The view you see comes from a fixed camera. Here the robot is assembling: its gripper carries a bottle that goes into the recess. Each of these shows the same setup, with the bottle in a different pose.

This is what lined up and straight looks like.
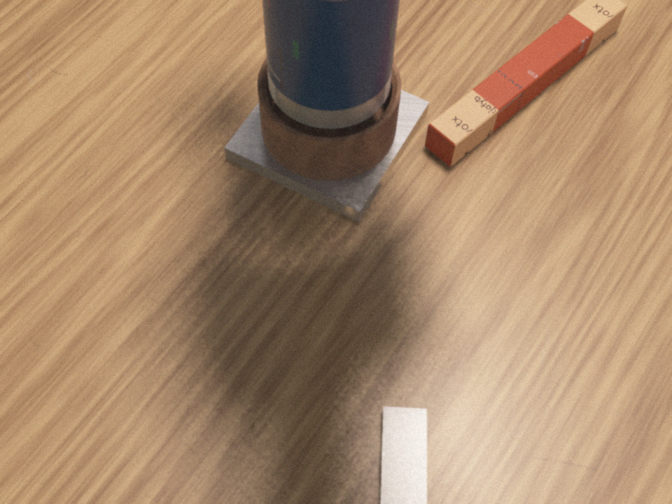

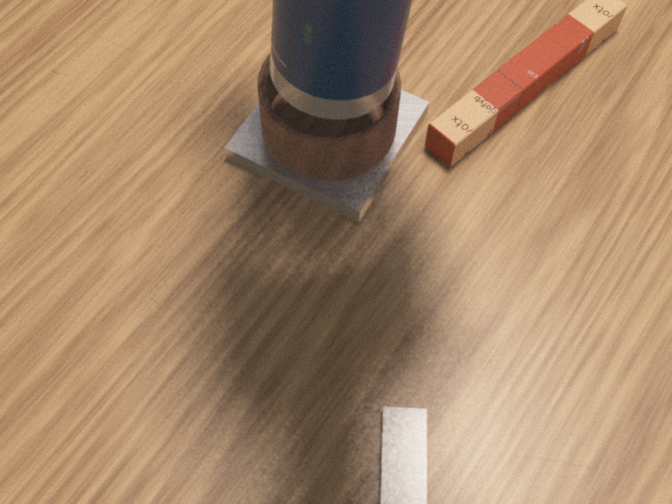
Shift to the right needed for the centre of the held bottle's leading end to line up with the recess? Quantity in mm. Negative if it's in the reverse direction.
-1.1
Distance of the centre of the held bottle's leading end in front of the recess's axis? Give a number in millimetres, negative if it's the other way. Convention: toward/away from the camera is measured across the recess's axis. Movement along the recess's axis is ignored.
2.3
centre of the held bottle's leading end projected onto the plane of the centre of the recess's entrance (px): (331, 87)
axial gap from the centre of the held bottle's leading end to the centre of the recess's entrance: 8.8 mm

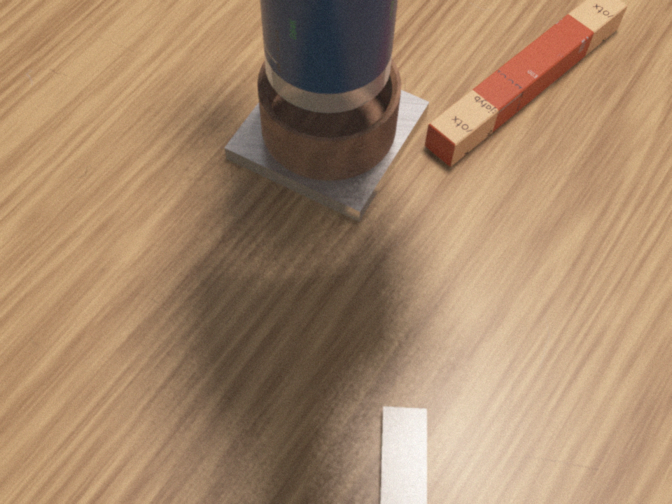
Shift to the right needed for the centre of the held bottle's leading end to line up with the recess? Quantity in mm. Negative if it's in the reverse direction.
0.7
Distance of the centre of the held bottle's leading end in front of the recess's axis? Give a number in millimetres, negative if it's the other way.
0.8
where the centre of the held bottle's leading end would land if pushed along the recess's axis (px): (327, 84)
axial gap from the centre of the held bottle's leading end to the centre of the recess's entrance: 11.4 mm

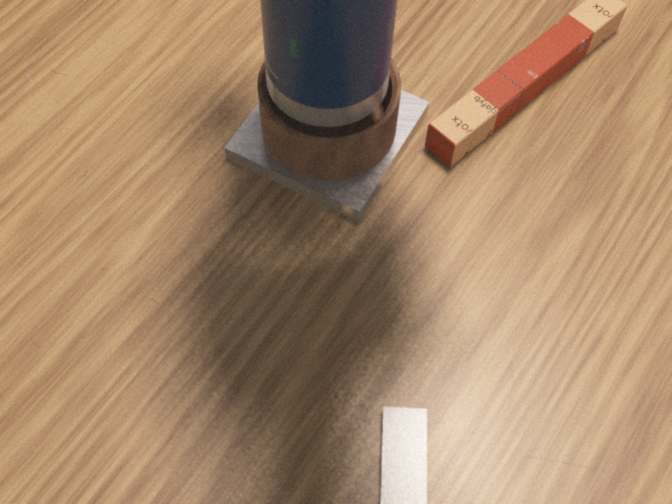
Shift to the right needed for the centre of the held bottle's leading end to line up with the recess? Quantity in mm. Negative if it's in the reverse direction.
0.8
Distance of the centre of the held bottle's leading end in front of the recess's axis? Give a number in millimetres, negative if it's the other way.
-0.6
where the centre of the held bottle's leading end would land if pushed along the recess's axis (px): (327, 82)
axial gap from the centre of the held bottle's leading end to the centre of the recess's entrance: 0.8 mm
